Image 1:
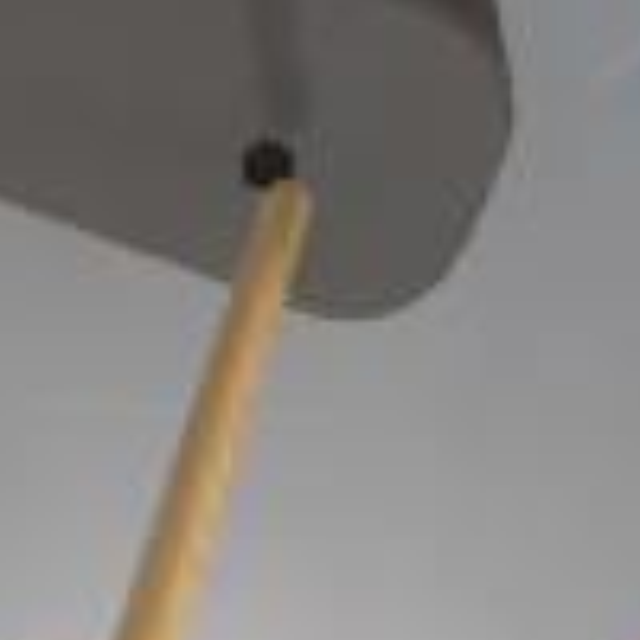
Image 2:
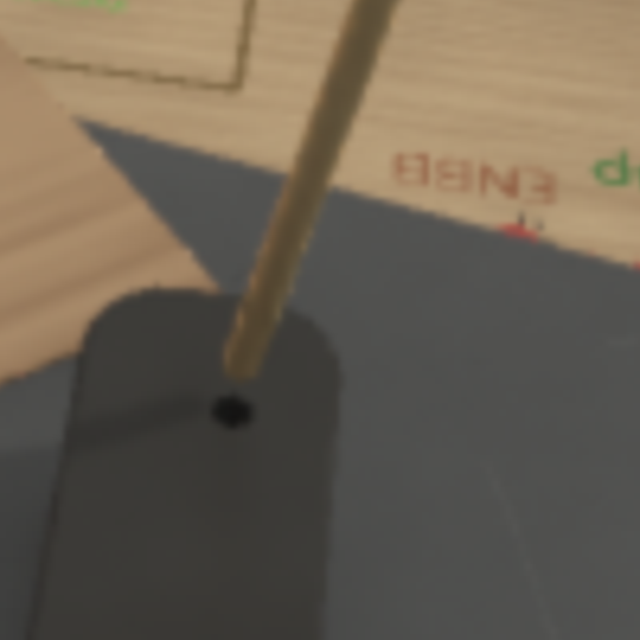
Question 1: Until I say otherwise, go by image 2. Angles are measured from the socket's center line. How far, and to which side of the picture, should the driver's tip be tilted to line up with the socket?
7° to the right

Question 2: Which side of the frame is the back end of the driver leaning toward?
Right

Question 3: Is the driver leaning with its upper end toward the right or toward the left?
Its upper end is leaning toward the right.

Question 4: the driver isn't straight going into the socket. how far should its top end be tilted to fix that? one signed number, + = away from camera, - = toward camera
+8°

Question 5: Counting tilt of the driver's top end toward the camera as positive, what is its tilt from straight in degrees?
8°

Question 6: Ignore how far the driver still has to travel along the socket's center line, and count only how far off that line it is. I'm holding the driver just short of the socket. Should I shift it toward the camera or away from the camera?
I should shift it toward the camera.

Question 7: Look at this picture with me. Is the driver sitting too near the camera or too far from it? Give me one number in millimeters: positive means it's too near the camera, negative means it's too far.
-1.6 mm
